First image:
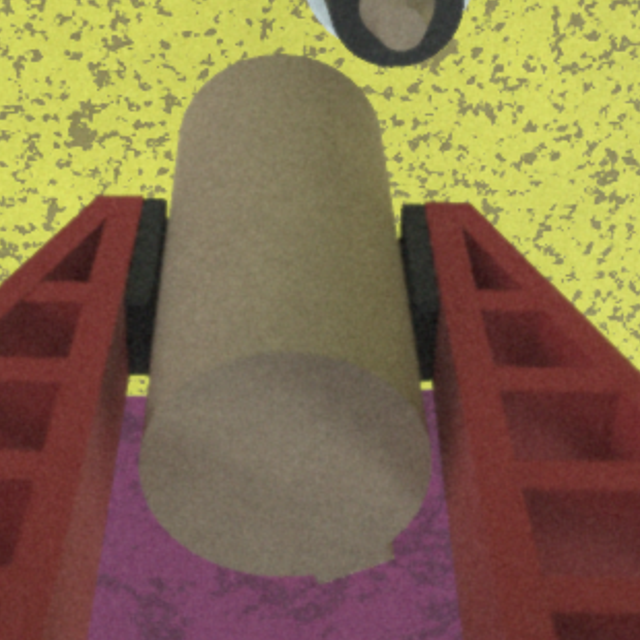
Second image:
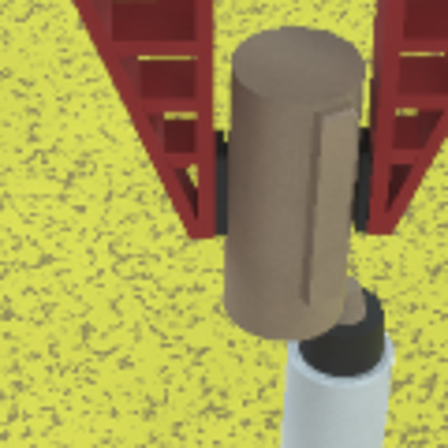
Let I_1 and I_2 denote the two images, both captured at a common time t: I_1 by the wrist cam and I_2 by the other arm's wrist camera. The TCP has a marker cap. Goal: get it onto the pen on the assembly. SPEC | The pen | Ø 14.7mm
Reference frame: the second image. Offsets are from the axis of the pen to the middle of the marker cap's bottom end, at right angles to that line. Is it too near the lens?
Yes
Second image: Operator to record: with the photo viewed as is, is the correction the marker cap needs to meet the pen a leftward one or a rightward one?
Rightward
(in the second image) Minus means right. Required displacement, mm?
-10.1 mm
